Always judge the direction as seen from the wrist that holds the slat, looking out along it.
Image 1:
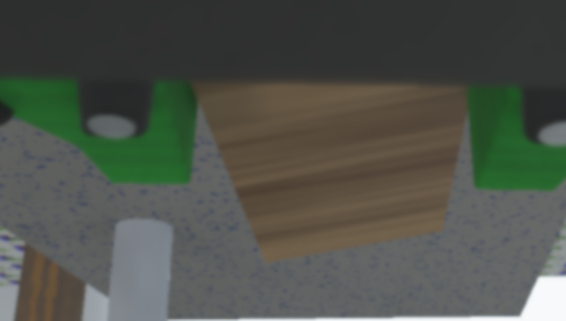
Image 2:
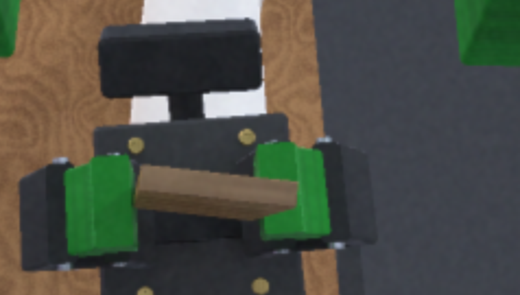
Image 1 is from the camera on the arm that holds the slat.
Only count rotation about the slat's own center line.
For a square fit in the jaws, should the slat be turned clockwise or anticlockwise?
Clockwise
